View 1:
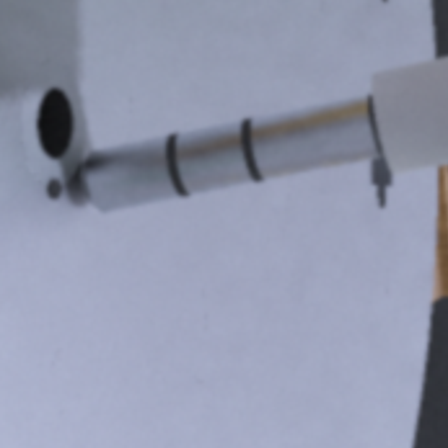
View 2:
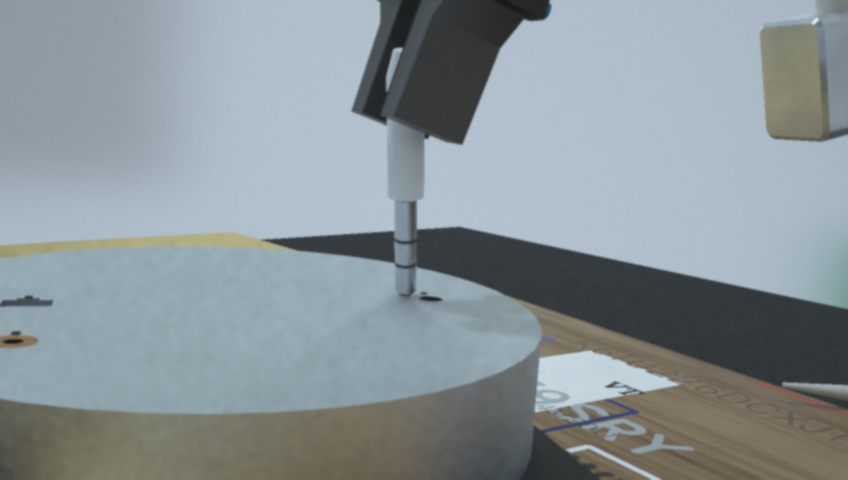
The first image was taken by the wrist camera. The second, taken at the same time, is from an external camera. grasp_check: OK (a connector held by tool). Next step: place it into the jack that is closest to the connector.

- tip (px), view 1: (89, 183)
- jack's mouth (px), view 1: (55, 123)
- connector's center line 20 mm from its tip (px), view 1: (285, 143)
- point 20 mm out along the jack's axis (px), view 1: (251, 121)
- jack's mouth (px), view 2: (431, 298)
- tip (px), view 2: (405, 292)
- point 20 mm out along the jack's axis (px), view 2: (435, 230)
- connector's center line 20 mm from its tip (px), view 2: (405, 228)
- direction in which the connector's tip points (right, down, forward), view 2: [-0.01, 0.93, 0.38]
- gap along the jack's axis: 0.7 mm
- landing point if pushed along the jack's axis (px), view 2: (405, 294)
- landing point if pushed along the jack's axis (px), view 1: (83, 183)
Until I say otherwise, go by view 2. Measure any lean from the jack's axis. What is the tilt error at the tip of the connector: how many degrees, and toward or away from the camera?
13° away from the camera
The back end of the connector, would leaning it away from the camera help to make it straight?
Yes
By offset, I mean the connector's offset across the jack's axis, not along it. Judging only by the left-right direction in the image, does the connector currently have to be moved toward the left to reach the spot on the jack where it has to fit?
No
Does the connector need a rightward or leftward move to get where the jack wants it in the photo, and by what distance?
Rightward, 7.4 mm
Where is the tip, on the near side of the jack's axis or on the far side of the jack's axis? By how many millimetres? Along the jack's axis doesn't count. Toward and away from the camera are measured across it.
far side, 3.3 mm
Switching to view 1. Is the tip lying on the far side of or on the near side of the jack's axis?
far side
